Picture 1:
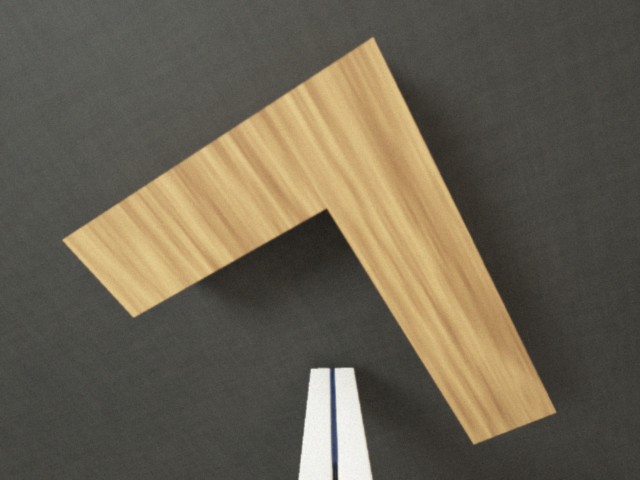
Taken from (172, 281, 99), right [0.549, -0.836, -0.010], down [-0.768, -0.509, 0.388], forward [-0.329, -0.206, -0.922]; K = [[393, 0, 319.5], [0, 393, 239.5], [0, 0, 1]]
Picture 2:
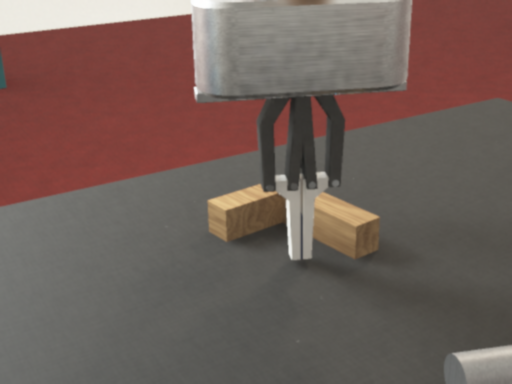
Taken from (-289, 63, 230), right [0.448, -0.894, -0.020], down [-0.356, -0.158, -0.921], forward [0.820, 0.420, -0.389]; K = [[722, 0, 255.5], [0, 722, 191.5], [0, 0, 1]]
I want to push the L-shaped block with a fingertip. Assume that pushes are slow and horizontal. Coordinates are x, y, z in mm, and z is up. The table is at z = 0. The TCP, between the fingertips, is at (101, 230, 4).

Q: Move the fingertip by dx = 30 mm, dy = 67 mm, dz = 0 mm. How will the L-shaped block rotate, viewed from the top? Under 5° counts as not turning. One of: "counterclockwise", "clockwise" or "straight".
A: clockwise

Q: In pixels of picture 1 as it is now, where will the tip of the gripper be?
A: (174, 184)

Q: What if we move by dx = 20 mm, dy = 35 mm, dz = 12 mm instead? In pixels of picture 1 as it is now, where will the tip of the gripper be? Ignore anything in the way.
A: (260, 301)
